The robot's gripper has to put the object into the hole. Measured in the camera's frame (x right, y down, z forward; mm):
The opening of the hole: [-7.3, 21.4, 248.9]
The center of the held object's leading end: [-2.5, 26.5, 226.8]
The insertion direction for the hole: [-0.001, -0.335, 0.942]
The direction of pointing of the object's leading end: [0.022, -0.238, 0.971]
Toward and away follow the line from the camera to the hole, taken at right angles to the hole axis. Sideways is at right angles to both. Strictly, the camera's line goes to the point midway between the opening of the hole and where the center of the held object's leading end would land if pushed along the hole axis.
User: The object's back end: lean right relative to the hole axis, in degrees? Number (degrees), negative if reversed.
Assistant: -2

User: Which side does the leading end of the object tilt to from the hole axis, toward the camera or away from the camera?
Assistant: away

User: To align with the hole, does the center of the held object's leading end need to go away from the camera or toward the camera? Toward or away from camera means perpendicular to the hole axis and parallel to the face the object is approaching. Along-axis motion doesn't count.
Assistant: away

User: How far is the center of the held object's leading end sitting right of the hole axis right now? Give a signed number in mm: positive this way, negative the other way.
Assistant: 4.6
